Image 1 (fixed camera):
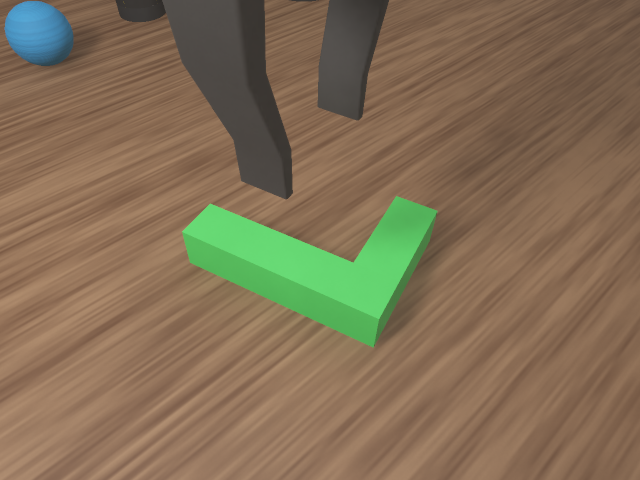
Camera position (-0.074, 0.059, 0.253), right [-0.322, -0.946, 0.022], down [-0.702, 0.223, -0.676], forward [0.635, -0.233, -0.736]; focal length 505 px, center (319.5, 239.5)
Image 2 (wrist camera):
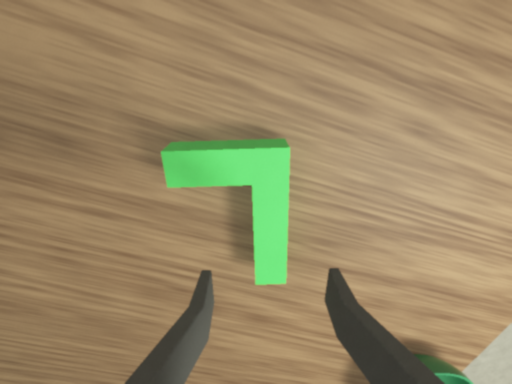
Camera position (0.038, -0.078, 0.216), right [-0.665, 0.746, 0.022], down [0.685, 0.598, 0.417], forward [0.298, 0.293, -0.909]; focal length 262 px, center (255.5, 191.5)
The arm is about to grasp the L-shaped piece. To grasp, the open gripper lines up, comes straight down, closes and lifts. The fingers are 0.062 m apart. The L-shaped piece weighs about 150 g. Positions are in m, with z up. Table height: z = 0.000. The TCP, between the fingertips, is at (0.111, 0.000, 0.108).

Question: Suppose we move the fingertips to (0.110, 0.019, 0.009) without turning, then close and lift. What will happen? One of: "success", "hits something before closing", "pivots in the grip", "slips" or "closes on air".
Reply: success
